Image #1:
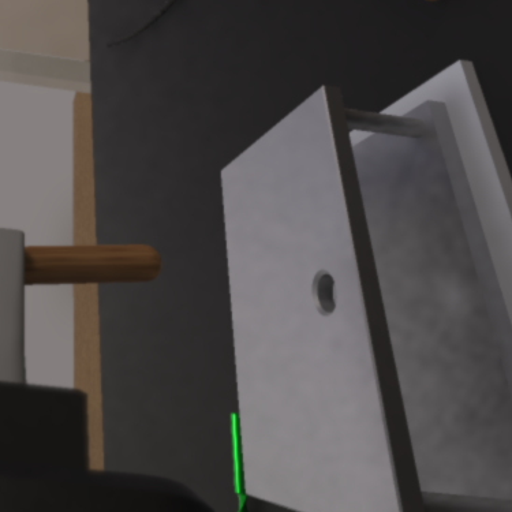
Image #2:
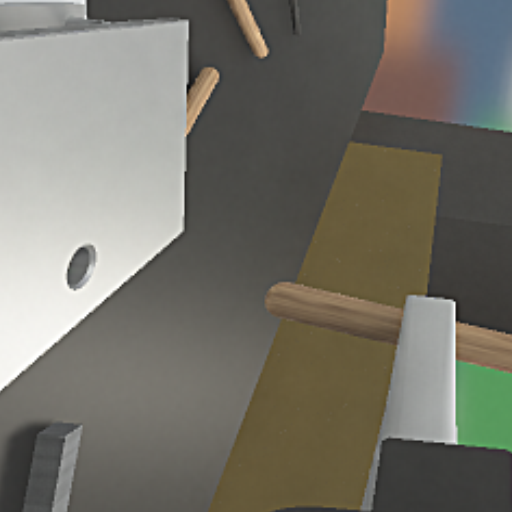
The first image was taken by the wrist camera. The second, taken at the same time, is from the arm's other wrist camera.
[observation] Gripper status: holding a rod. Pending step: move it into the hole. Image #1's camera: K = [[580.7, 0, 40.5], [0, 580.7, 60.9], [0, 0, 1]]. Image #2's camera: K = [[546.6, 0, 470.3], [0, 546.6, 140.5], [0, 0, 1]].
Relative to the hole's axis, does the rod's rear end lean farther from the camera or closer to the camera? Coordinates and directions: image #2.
Closer
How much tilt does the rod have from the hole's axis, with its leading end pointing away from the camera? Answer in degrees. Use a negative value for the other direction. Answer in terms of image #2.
5.3
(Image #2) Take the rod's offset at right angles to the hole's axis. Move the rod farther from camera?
No
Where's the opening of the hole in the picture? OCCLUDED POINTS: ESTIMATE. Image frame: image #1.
(323, 292)
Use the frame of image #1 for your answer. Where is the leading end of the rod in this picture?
(160, 262)
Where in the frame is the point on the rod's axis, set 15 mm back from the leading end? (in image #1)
(94, 264)
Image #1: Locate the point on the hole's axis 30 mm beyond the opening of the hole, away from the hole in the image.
(196, 278)
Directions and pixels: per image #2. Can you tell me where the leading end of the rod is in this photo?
(267, 295)
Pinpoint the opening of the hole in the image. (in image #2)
(82, 266)
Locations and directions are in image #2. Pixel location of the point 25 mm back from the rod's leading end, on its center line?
(374, 321)
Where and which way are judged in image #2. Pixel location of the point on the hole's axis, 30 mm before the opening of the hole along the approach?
(223, 283)
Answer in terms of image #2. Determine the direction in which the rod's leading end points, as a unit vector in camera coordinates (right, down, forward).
[-0.98, -0.21, 0.05]
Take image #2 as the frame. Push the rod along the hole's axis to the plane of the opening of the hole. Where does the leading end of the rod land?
(87, 274)
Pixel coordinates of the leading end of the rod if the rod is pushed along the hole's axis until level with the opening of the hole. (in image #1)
(329, 282)
